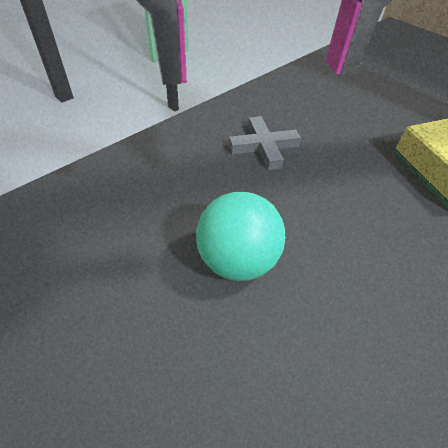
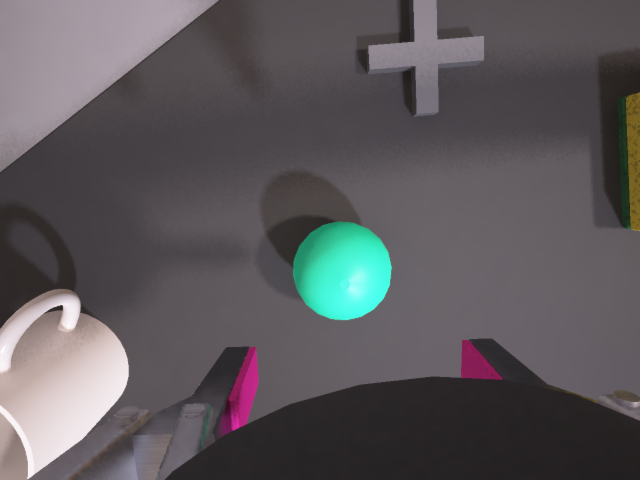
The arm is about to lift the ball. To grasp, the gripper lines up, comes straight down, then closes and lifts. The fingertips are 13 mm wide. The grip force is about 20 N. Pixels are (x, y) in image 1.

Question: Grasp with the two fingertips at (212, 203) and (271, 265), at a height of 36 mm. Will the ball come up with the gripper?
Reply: Yes.
